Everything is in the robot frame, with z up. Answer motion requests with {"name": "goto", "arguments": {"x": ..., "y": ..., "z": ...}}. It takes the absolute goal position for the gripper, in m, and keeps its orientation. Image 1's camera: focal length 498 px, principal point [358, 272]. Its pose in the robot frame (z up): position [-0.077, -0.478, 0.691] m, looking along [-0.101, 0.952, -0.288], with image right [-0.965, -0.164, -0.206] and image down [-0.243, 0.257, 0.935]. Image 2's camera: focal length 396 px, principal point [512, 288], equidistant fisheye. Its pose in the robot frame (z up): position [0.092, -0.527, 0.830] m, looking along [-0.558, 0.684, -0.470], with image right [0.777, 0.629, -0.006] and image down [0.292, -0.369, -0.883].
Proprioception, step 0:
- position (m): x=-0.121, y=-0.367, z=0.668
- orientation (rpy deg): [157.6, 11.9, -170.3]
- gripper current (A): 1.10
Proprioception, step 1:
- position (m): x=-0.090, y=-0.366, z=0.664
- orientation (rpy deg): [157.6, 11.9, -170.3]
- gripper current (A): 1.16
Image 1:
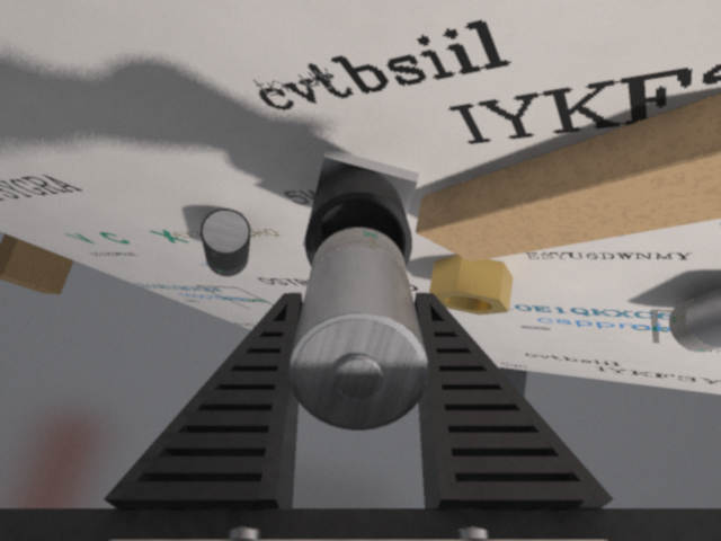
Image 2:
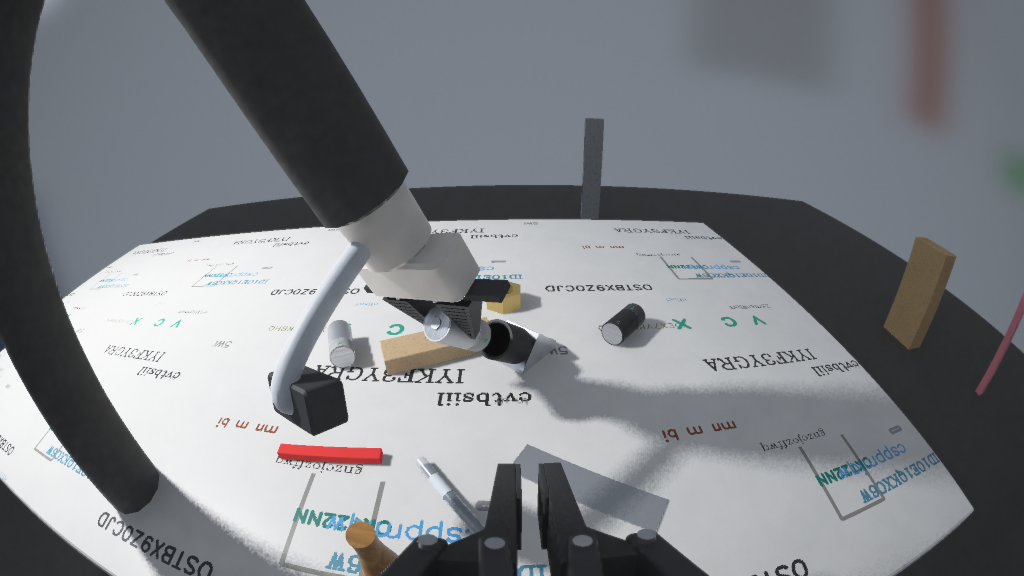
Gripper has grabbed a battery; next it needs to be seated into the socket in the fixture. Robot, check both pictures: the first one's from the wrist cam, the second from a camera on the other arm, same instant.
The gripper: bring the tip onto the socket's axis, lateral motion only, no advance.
{"name": "goto", "arguments": {"x": -0.090, "y": -0.366, "z": 0.665}}
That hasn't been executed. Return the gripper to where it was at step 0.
{"name": "goto", "arguments": {"x": -0.121, "y": -0.367, "z": 0.668}}
